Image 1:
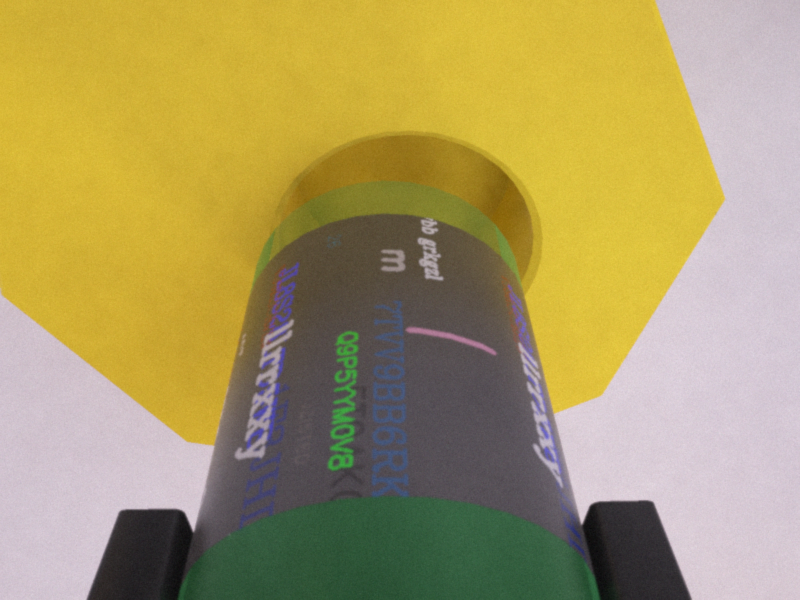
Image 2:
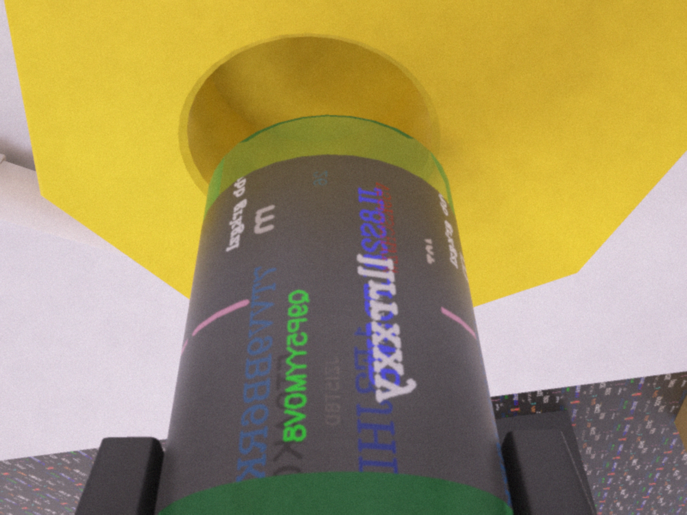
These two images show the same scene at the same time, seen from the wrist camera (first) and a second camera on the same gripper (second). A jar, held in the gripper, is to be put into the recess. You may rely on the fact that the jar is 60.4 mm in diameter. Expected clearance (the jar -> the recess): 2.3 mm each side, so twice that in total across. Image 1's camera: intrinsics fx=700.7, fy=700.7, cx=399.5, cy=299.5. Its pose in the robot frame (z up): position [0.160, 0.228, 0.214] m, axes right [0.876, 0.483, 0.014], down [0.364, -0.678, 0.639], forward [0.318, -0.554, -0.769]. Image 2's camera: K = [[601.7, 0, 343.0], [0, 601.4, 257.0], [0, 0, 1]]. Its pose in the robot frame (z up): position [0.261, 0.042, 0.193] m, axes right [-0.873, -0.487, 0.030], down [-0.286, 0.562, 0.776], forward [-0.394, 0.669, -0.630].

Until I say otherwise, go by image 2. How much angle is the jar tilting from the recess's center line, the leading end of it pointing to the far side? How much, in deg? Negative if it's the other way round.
0

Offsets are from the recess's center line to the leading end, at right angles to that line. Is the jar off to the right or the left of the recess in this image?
The right

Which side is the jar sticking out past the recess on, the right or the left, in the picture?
right

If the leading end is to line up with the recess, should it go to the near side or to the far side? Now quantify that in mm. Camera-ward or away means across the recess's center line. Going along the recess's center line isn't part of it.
2.8 mm to the near side
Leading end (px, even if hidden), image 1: x=387, y=291
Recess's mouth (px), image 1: x=406, y=256
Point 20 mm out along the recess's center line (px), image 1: x=407, y=307
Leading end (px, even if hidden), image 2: x=329, y=206
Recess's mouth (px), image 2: x=310, y=152
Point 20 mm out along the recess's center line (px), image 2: x=310, y=206
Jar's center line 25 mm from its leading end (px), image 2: x=331, y=287
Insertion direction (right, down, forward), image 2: [-0.03, -0.78, 0.63]
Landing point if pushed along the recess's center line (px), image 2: x=328, y=159
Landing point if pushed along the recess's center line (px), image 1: x=387, y=247
